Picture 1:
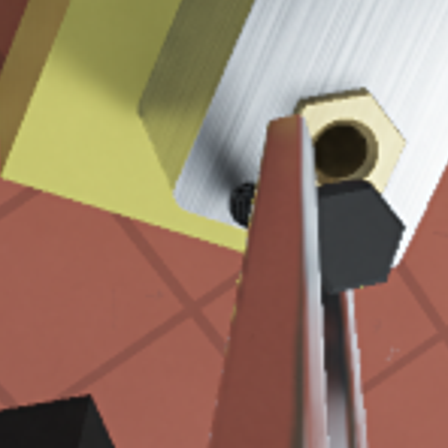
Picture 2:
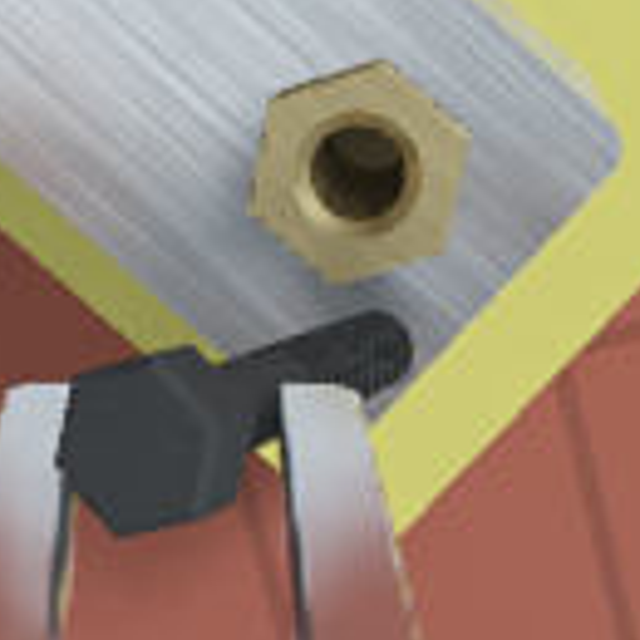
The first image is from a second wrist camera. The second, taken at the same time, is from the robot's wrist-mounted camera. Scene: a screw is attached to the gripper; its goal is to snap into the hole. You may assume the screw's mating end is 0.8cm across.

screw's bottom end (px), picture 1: [252, 205]
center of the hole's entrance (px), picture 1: [342, 154]
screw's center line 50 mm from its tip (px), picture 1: [341, 234]
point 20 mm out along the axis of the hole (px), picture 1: [381, 198]
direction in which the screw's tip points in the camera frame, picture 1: [-0.27, -0.01, 0.96]
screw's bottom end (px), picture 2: [376, 349]
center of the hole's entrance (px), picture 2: [357, 175]
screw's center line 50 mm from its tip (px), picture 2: [158, 438]
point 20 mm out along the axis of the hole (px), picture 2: [344, 213]
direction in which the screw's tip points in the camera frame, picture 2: [0.41, -0.11, 0.91]
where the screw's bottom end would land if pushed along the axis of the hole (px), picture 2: [377, 346]
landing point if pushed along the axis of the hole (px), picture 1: [250, 202]
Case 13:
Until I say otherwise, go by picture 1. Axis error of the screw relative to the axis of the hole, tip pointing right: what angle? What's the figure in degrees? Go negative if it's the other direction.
-1
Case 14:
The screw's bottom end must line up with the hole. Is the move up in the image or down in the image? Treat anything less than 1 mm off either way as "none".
up
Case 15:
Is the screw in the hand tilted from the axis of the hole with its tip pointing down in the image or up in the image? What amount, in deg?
down, 17°
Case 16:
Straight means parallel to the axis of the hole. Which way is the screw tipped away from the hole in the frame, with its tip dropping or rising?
dropping
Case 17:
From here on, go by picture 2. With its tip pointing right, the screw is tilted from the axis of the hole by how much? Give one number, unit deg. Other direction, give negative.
16
